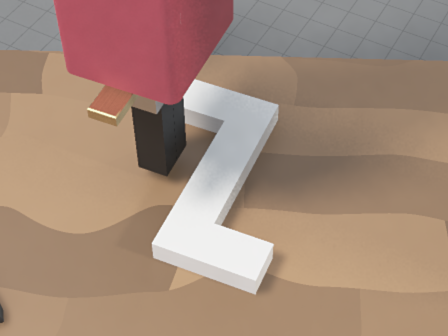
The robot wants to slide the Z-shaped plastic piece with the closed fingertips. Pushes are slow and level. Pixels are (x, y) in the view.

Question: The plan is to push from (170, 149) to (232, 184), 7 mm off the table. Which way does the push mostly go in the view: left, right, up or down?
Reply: right

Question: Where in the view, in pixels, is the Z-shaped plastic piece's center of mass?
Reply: (219, 177)

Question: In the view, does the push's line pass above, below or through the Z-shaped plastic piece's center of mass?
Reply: Through it

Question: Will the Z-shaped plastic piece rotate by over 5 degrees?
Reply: No
